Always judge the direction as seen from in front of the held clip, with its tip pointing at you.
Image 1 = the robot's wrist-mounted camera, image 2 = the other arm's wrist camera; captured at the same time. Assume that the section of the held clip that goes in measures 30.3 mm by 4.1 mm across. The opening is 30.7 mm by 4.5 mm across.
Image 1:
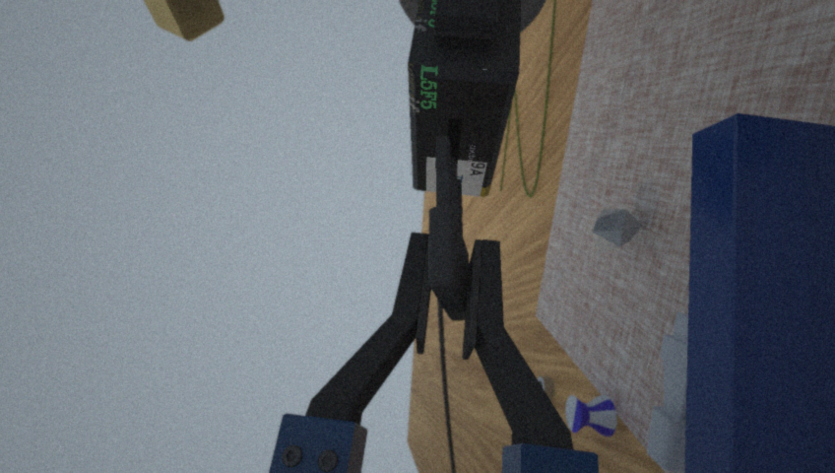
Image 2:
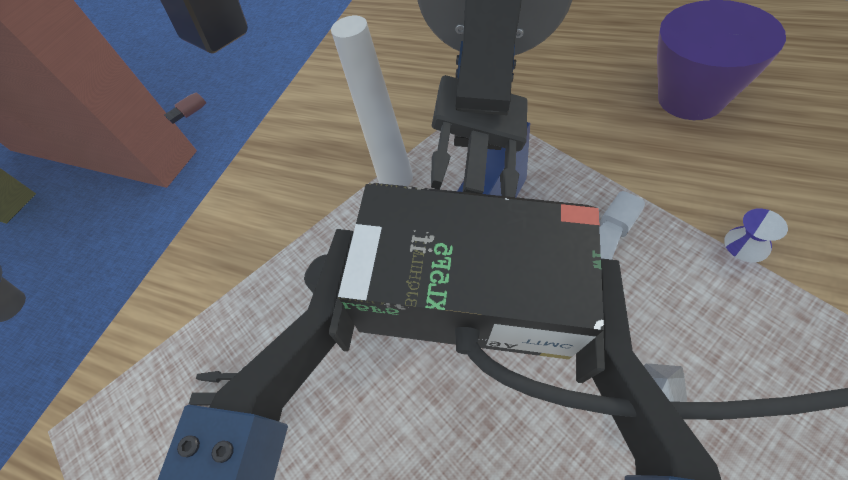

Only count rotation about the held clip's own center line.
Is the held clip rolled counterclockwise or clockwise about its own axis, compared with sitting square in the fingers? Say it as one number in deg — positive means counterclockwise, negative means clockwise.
-13.1

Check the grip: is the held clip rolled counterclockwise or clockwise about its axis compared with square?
clockwise
